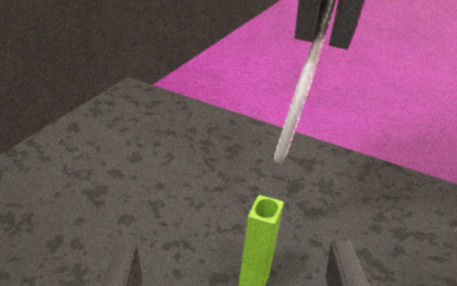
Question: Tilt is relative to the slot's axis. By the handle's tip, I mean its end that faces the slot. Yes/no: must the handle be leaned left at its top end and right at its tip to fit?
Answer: yes

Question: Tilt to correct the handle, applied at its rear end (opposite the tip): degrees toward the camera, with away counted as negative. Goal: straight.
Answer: 3°

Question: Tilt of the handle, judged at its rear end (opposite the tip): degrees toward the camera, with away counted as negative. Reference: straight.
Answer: -3°

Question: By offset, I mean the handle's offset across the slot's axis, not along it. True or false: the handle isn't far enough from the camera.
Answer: False

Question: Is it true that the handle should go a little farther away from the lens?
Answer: No

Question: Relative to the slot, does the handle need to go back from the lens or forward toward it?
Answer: Forward toward the lens, 33.2 mm.

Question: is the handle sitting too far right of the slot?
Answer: yes
